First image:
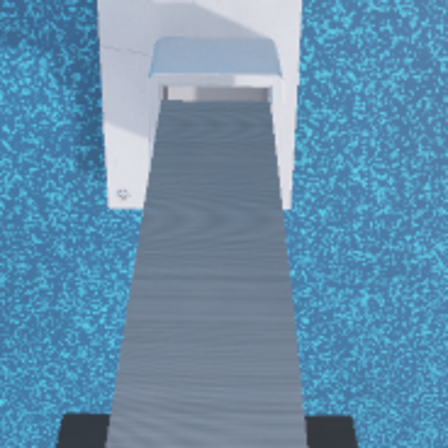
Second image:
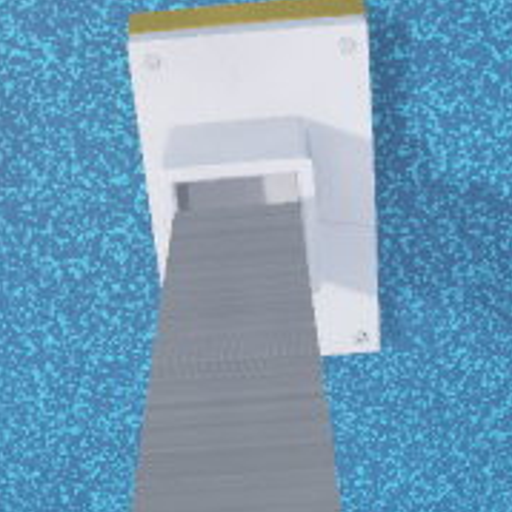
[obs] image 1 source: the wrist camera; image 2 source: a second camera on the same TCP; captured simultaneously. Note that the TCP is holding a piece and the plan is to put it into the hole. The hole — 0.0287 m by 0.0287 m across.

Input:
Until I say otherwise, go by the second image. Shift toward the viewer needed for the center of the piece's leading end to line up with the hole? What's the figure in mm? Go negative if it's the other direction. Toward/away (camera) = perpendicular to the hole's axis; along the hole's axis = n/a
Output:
2

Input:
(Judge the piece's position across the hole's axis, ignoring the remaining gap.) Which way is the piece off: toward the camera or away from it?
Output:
Away from the camera, 2 mm.

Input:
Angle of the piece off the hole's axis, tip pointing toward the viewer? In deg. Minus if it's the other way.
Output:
-1.1
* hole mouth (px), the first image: (215, 136)
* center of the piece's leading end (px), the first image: (215, 149)
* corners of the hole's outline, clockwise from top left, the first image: (162, 87), (269, 88), (265, 182), (164, 181)
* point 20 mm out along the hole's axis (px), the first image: (215, 170)
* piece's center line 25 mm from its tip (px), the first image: (214, 198)
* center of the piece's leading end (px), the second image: (241, 262)
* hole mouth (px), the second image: (241, 234)
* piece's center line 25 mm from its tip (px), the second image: (242, 316)
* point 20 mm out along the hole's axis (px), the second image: (241, 274)
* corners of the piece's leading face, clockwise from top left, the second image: (173, 212), (298, 201), (306, 310), (187, 319)
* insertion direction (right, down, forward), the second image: [0.00, -0.46, 0.89]
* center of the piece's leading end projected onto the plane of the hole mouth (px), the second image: (241, 240)
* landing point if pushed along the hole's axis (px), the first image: (215, 131)
